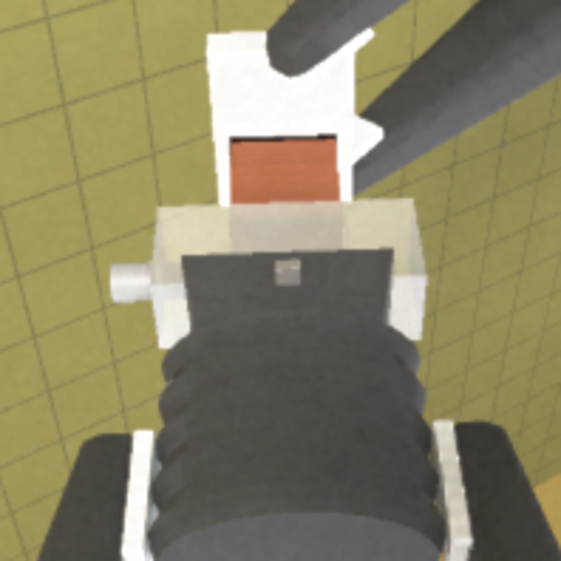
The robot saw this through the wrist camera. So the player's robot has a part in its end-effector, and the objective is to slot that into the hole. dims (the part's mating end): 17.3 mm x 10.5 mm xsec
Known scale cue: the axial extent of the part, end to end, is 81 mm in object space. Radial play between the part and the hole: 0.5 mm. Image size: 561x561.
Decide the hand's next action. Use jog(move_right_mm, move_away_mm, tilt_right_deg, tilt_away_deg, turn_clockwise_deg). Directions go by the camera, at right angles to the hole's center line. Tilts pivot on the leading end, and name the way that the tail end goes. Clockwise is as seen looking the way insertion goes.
jog(0.0, -0.2, 0, 0, 0)
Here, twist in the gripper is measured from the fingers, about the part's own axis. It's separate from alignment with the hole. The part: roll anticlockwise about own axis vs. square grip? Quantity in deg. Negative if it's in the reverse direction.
0
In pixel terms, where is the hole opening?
(284, 165)
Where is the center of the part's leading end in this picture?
(284, 167)
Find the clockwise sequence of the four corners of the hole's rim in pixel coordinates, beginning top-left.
(227, 136), (339, 133), (338, 192), (231, 196)
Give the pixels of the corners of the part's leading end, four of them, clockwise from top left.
(233, 142), (333, 139), (332, 190), (237, 193)
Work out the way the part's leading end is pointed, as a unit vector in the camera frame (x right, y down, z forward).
[-0.03, -0.74, 0.68]
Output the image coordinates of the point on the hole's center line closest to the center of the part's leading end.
(284, 166)
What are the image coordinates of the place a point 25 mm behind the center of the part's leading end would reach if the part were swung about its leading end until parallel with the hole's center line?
(287, 260)
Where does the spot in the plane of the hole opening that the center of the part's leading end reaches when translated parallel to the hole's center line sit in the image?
(284, 166)
